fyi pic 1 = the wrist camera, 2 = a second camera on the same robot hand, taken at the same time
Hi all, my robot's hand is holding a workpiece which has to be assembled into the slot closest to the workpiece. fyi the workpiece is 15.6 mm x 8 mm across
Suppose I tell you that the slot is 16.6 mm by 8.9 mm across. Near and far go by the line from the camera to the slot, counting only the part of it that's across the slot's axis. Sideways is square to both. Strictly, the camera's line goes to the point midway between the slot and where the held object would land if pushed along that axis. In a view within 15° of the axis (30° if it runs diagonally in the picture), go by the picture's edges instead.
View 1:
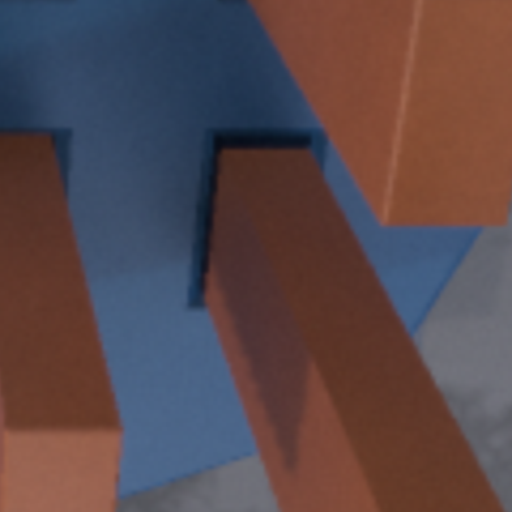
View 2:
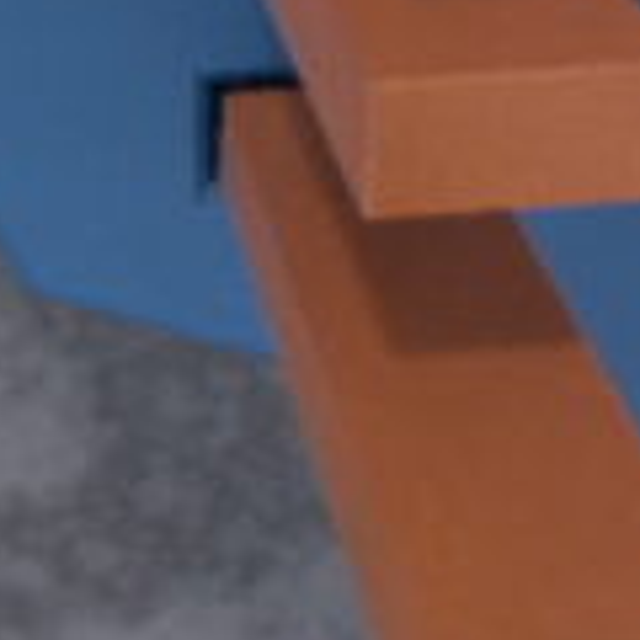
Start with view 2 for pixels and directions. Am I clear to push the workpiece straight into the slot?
Yes. It's lined up and straight, so push it straight in.

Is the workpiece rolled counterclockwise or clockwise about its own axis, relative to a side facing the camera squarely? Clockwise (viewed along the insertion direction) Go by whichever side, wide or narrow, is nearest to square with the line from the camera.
clockwise
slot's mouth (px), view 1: (256, 221)
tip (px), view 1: (255, 225)
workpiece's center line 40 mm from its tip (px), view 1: (365, 475)
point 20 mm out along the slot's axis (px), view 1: (304, 329)
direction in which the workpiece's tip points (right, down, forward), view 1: [0.00, -0.47, 0.88]
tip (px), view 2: (327, 134)
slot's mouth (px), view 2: (322, 131)
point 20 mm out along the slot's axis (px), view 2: (383, 266)
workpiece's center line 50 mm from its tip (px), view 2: (512, 550)
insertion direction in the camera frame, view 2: [0.00, -0.47, 0.88]
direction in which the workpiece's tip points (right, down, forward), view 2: [0.01, -0.47, 0.88]
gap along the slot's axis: 1 mm
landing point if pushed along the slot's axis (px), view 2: (324, 127)
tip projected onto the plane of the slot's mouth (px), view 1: (253, 220)
